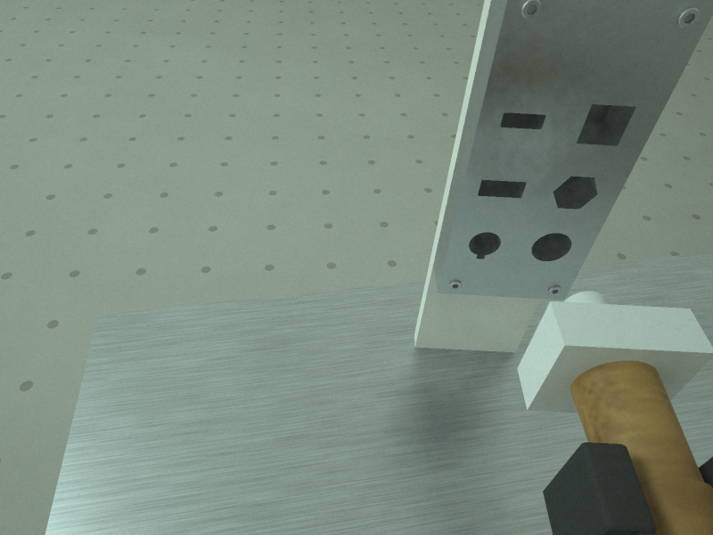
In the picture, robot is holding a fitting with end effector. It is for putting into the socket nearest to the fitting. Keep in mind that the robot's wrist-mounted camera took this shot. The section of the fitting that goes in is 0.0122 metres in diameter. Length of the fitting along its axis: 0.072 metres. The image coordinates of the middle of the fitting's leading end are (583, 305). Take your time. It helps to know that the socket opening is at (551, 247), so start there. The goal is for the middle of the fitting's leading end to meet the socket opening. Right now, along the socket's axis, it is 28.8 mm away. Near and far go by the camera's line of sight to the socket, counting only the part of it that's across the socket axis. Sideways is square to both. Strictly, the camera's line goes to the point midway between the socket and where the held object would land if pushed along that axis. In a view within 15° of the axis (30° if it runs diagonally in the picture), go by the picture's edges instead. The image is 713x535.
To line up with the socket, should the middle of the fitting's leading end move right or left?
left
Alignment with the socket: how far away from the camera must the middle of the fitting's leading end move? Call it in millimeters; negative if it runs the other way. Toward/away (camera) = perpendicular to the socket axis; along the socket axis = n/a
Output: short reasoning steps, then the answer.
Tip at (583, 305), socket at (551, 247)
Gap along the axis ≈ 28.8 mm
Pushed straight in, it lands at (556, 236)
Its miss has a component of 8.7 px closer to the camera
Scale that way ≈ 2.19 px/mm
Offset = 8.7 / 2.19 = 4.0 mm
Final answer: 4.0
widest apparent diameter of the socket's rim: 41 px
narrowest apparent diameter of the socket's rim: 27 px
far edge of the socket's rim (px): (556, 259)
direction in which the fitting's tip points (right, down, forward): [0.03, -0.71, 0.70]
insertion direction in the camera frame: [0.03, -0.71, 0.70]
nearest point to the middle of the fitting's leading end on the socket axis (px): (576, 316)
